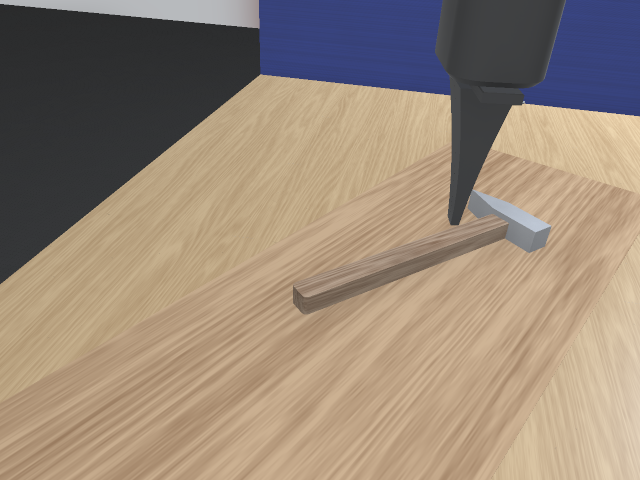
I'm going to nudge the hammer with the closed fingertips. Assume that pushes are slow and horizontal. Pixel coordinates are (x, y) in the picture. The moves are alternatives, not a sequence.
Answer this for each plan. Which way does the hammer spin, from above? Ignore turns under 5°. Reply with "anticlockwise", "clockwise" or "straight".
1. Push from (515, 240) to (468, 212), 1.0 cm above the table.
clockwise
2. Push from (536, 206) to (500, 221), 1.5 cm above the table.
straight
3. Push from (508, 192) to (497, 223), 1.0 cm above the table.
straight
